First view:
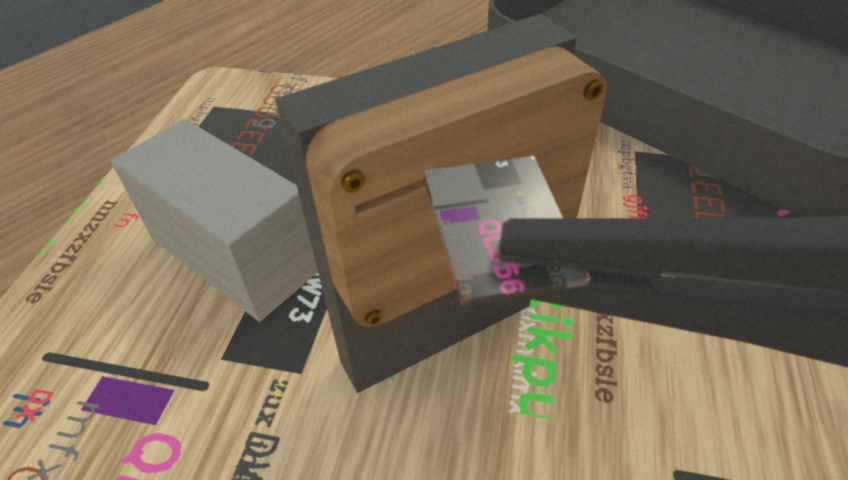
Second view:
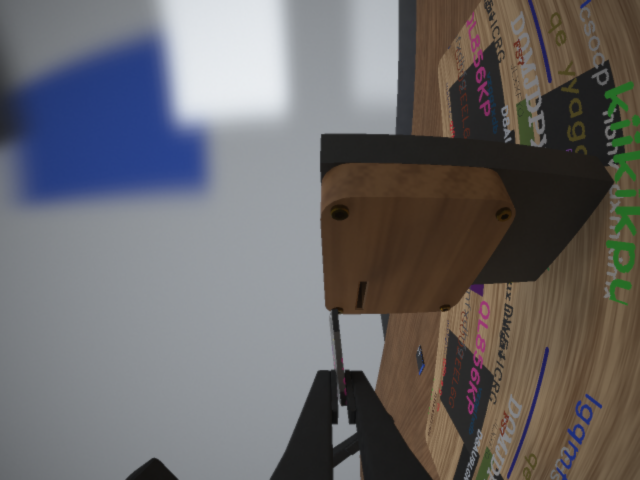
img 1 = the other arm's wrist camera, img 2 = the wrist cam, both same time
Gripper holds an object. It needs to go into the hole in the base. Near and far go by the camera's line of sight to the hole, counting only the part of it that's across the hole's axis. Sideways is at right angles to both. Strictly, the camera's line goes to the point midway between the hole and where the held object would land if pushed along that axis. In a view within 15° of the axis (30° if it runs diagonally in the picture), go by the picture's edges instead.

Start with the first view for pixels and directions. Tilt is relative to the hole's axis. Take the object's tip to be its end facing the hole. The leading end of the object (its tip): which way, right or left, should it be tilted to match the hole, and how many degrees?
Left, 17.7°
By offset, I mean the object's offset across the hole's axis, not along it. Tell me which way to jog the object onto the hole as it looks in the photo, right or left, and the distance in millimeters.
Left, 15.8 millimeters
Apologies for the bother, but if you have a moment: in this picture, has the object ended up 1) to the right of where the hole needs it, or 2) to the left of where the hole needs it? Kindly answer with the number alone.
1
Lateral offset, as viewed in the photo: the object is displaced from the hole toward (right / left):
Right
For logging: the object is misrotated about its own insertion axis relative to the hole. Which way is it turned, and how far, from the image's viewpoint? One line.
clockwise 1.8 degrees
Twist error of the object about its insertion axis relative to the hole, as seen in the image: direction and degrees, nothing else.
clockwise 1.8°
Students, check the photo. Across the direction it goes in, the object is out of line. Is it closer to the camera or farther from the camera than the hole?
Closer
